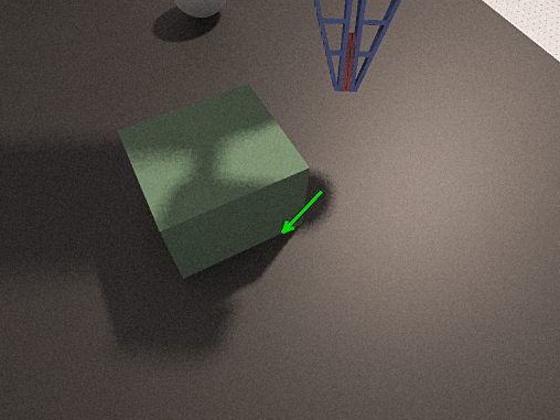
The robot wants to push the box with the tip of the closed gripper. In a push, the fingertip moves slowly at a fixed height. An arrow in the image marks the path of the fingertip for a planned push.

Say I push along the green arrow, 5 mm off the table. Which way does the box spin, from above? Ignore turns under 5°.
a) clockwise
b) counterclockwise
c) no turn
a
